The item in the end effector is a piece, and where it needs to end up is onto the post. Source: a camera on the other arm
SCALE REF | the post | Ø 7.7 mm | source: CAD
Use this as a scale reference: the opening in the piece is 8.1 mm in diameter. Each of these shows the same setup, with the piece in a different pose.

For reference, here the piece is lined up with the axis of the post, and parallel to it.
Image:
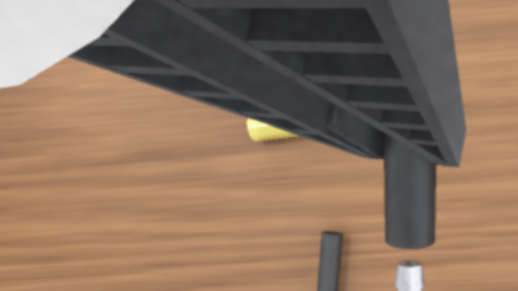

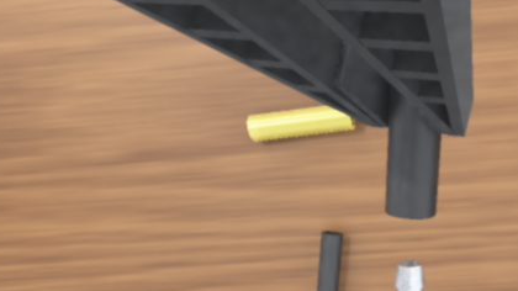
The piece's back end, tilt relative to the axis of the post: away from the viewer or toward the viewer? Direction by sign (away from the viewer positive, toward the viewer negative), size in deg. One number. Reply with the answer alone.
2
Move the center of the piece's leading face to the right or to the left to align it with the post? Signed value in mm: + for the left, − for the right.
0

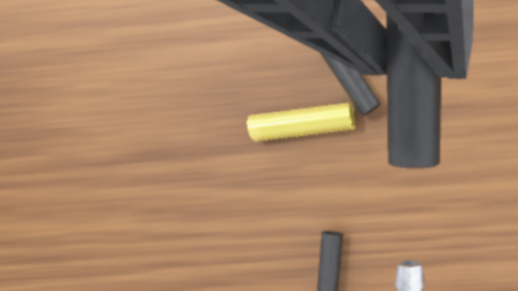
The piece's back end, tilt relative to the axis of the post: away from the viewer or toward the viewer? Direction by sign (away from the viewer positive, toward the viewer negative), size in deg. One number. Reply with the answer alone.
0
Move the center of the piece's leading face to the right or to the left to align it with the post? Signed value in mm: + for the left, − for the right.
1

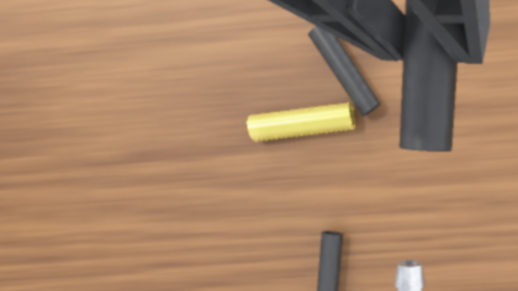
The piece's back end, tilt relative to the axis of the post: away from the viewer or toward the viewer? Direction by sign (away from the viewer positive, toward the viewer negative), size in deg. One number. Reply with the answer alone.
5
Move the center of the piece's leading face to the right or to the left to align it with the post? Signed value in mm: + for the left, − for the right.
3

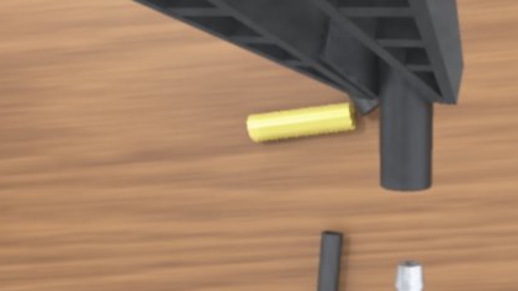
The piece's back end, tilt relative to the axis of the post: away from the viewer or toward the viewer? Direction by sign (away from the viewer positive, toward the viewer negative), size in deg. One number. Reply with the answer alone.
0
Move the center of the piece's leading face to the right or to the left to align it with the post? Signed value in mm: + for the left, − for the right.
-1

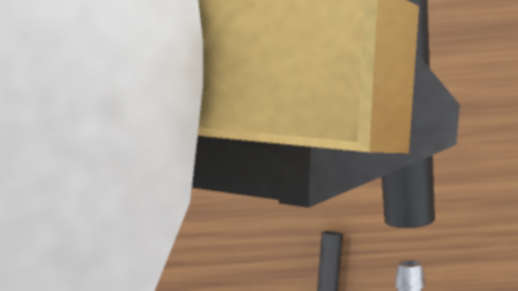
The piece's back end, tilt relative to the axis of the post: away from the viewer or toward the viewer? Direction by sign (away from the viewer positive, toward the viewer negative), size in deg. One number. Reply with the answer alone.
-1
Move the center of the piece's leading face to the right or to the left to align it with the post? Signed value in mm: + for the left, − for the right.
0

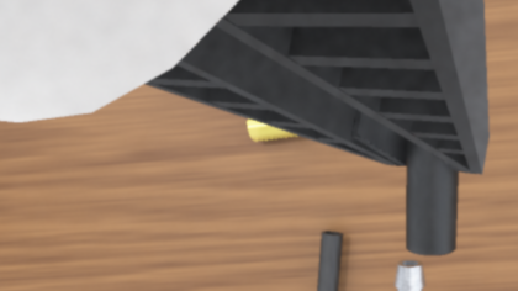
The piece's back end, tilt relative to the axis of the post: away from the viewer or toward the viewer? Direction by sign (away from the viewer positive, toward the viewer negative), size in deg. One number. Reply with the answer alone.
0
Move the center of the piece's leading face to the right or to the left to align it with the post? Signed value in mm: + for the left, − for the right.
5

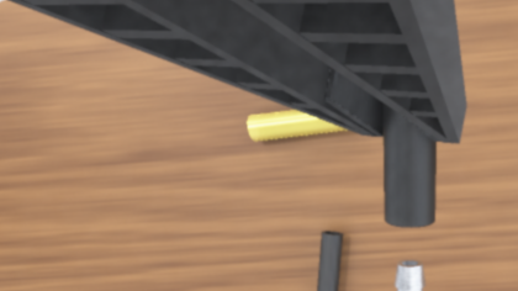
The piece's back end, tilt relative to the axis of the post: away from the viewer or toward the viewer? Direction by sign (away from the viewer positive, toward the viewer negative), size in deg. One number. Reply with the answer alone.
0
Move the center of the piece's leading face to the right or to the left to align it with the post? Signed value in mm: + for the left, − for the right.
0
